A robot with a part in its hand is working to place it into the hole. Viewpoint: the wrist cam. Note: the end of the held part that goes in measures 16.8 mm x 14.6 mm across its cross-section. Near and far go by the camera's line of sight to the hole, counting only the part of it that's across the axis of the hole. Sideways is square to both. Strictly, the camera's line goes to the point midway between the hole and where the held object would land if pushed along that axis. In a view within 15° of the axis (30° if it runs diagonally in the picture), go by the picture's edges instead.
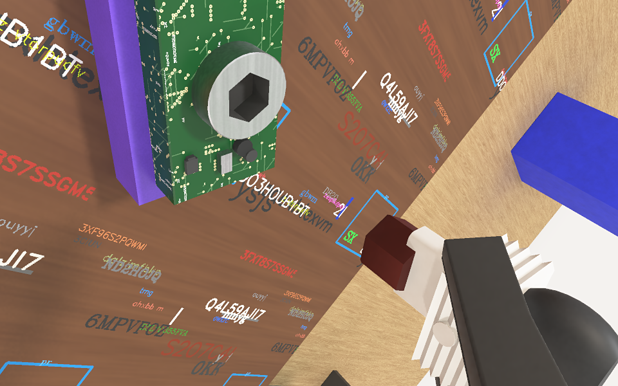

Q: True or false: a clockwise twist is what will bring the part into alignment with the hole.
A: False
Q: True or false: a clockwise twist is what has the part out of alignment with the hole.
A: True
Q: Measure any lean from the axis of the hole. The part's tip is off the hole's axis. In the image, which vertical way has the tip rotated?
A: Down
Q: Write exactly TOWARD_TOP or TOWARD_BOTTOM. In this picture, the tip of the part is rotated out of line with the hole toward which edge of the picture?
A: TOWARD_BOTTOM
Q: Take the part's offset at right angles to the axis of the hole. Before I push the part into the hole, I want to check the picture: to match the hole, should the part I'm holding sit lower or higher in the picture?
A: higher
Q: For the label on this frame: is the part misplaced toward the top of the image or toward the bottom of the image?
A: Bottom
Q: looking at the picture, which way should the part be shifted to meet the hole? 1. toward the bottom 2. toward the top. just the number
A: 2
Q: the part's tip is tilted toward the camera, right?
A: no
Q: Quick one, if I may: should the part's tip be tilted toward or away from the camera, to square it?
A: Toward
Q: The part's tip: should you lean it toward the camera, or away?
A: toward
